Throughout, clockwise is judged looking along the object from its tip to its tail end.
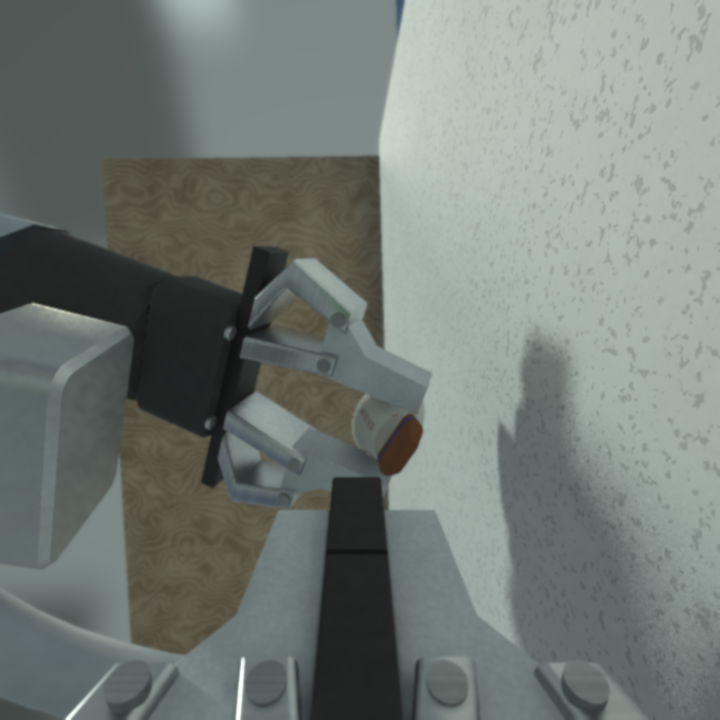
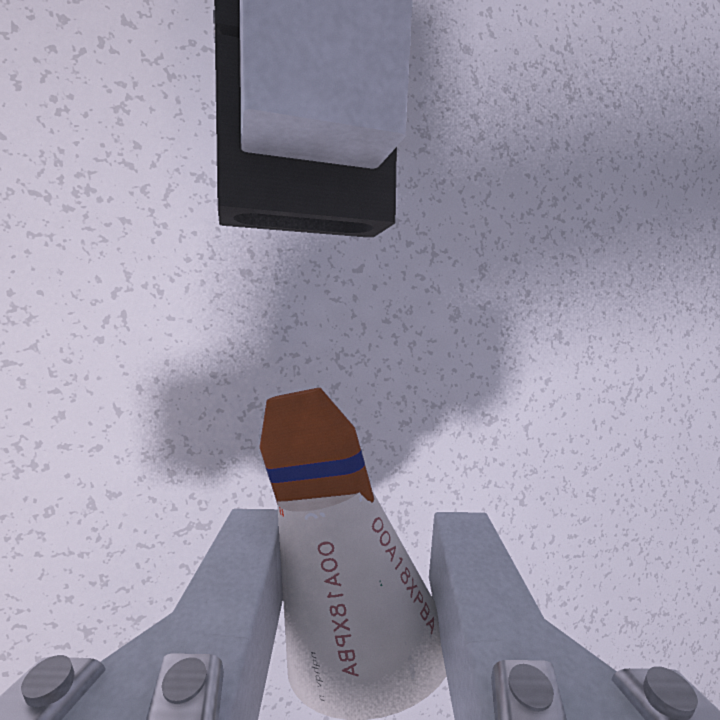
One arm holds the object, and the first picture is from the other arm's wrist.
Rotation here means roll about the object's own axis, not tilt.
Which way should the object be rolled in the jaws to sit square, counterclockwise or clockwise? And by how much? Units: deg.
counterclockwise, 16°
